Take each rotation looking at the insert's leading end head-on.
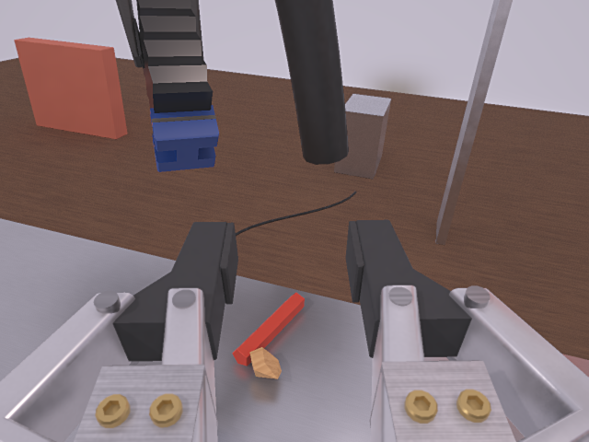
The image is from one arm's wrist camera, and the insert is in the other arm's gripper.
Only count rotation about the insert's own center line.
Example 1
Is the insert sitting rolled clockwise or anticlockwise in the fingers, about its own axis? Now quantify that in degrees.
7° clockwise
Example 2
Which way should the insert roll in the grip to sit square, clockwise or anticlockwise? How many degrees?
7° anticlockwise
